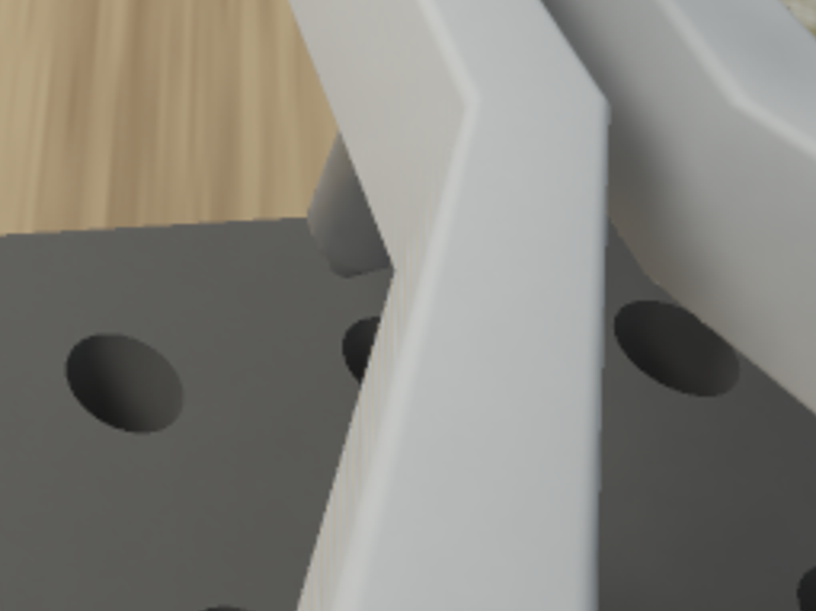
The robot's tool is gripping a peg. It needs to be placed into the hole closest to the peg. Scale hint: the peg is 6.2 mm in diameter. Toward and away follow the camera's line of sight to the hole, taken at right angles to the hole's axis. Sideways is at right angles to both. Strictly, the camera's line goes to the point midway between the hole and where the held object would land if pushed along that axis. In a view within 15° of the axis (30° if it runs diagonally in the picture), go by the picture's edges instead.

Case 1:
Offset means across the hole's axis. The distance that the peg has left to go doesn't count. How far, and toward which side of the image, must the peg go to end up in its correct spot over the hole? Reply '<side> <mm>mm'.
right 5mm
